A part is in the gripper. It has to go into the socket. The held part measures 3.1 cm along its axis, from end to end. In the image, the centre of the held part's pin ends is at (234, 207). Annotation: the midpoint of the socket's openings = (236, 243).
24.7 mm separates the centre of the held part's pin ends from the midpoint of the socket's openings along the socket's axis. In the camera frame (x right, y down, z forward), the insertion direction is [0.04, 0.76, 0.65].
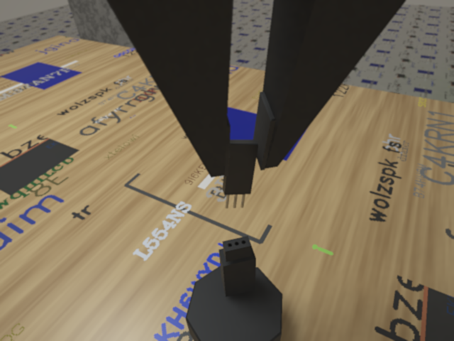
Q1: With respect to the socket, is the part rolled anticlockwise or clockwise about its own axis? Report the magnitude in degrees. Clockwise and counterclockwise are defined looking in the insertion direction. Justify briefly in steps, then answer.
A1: Across its bottom, its midline runs from (225, 207) to (243, 207)
Matched to the socket, that would run from (225, 207) to (243, 206)
So it's rolled about 2° clockwise
Final answer: 2° clockwise
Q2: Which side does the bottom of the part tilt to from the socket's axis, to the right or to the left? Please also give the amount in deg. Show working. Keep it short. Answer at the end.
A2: Bottom at (234, 207)
30 mm back along its center line: (242, 144)
If it were straight, that would be at (232, 152)
The difference has a component of 10.6 px to the right
At about 2.61 px/mm, that's 10.6 / 2.61 = 4.1 mm
Its top leans asin(4.1 / 30) = 8° that way, so its bottom points to the left
Final answer: 8° left
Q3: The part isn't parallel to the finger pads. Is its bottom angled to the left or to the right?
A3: Left
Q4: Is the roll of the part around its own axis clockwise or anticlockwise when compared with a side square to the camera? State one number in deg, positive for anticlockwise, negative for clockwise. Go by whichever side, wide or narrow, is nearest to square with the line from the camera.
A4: 17
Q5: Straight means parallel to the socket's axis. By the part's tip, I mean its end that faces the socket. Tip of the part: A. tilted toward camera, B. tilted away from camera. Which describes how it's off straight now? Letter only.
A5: A
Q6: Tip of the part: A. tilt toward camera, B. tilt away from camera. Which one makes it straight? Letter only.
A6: B
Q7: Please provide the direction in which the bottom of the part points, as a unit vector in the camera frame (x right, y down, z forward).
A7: [-0.10, 0.88, 0.46]
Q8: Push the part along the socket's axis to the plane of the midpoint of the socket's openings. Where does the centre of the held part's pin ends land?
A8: (235, 241)
